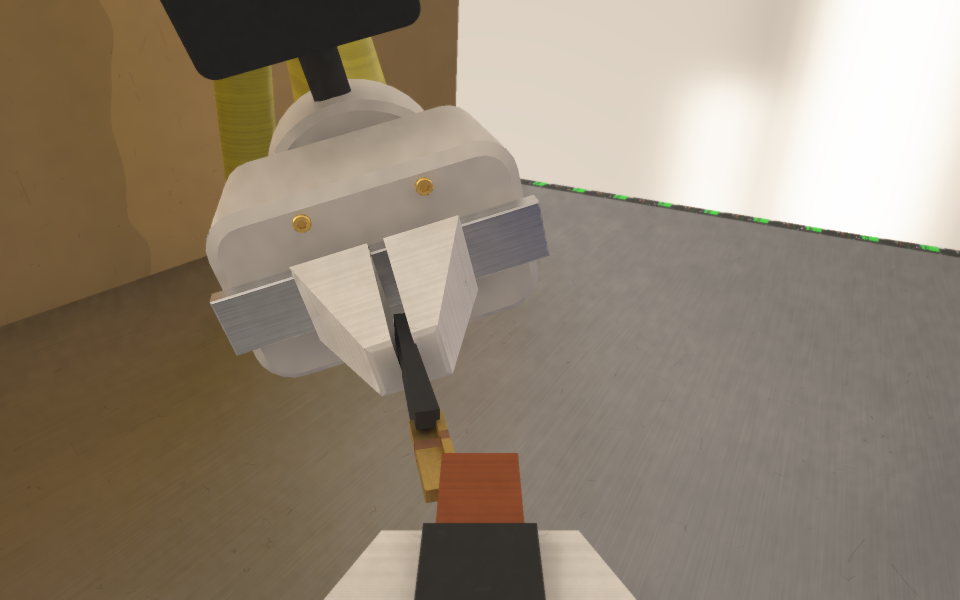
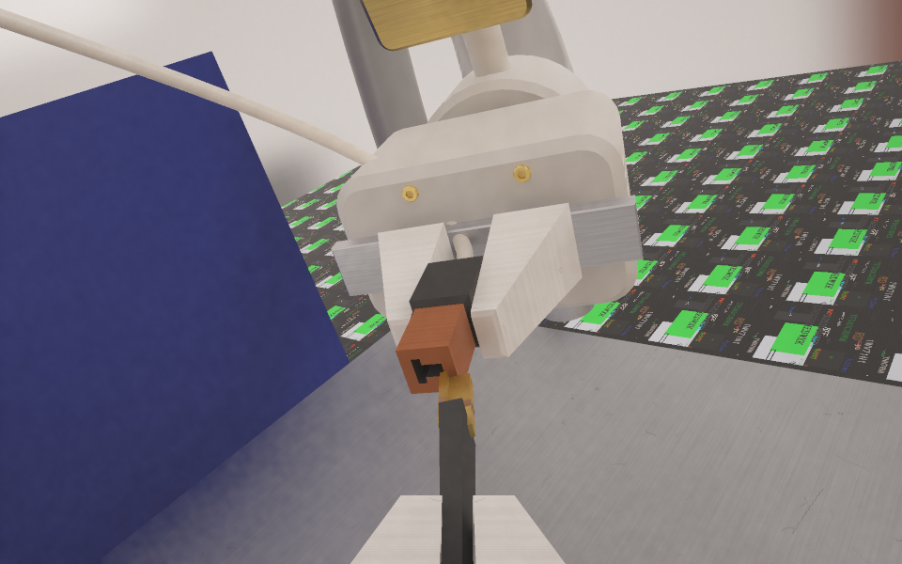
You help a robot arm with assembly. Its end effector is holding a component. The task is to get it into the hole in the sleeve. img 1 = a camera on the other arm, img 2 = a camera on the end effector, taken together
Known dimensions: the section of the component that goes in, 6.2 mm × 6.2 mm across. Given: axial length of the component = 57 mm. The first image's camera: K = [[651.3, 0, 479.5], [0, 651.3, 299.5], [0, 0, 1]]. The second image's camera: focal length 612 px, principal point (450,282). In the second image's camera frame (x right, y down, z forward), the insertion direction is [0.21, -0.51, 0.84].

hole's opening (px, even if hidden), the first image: (479,484)
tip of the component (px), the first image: (443,494)
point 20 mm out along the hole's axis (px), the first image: (479,417)
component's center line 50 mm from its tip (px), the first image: (403,340)
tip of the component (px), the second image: (457,381)
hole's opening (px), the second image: (429,370)
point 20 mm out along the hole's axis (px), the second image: (403,437)
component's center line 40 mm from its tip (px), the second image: (457,518)
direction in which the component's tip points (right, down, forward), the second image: [0.01, -0.38, 0.93]
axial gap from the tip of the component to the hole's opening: 0.9 mm
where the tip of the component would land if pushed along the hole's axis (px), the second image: (458,378)
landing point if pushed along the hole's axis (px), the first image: (443,497)

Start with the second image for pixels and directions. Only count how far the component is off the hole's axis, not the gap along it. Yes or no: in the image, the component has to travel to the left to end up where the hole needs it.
Yes

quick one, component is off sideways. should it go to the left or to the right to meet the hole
to the left

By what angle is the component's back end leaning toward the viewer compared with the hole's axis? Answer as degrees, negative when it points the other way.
+12.0

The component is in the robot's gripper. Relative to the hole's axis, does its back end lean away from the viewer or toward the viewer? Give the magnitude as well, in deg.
toward, 12.0 deg

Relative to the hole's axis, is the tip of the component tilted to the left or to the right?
left
